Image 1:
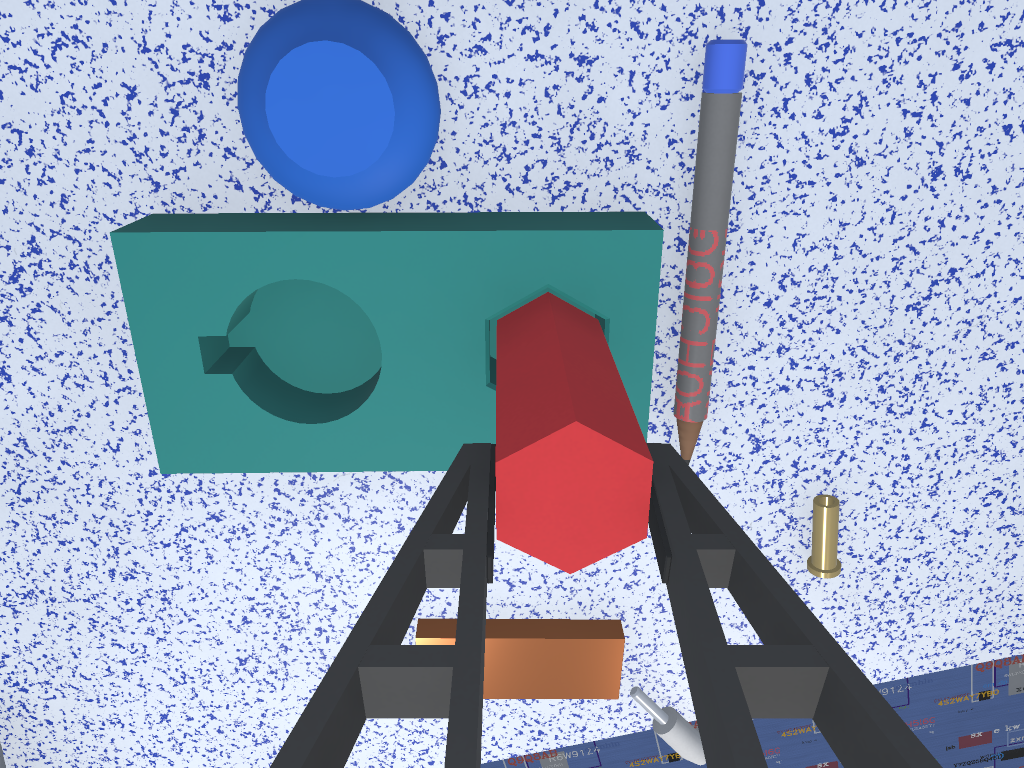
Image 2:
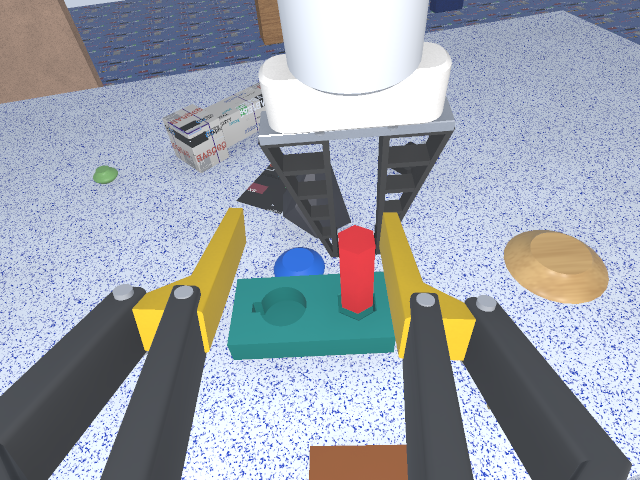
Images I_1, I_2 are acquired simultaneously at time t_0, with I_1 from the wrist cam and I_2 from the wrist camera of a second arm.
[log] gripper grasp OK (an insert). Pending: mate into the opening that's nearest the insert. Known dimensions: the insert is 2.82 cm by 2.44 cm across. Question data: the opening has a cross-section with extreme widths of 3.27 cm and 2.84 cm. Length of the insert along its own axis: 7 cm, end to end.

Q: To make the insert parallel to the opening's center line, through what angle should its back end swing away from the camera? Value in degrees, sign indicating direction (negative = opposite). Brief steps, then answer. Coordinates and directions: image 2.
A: If it were straight, the insert would be seen about 35° from end-on
It's seen about 35° from end-on
Its back end leans 35 - 35 = 0°
Final answer: 0

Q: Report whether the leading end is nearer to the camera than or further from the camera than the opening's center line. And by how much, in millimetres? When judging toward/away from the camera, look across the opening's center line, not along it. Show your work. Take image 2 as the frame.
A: Image 2: leading end at [356, 298], opening at [356, 302]
Image 1: leading end at [547, 347], opening at [546, 352]
Let g be the gap along the axis, d the offset away from image 2's camera, and s the offset to the right in image 2
s ≈ -0.3 mm
In image 2 it looks 2.5 mm out along the axis: 0.57 g + 0.82 d = 2.5
In image 1 it looks -1.2 mm out along the axis: 0.36 g - 0.9 d + 0.25 s = -1.2
Solving: g = 1.6 mm, d = 1.9 mm
Final answer: 1.9 mm further
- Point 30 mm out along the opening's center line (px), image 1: [556, 403]
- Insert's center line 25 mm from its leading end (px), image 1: [553, 388]
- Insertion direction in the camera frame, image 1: [-0.02, -0.39, 0.92]
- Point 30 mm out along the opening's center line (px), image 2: [357, 279]
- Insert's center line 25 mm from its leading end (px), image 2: [356, 279]
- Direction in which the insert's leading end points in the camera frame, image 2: [0.06, 0.69, 0.72]
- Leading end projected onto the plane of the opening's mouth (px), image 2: [356, 300]
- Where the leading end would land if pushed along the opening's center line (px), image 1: [546, 345]
